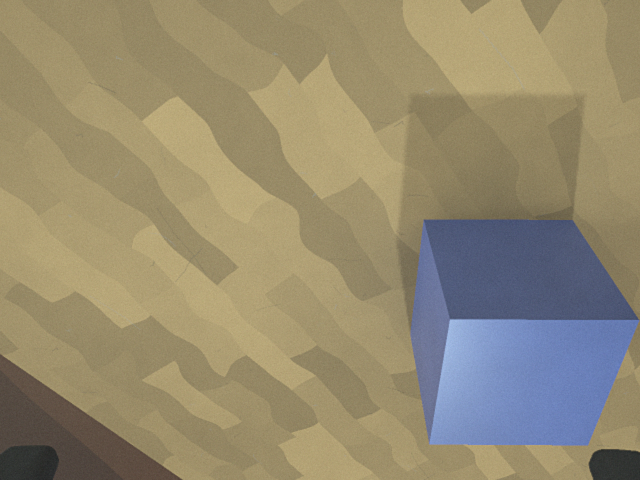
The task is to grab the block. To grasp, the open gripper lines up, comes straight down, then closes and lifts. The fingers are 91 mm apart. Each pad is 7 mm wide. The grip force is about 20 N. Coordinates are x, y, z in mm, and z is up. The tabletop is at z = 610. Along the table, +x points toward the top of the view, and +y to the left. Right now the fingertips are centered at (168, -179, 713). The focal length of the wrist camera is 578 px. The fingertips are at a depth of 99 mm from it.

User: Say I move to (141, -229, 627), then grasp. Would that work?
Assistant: Yes
